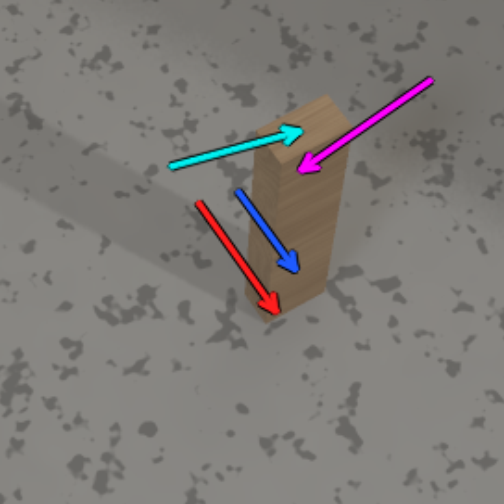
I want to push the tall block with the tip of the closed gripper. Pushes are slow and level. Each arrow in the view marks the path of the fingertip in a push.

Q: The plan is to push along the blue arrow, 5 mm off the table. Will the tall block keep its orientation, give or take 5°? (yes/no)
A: no
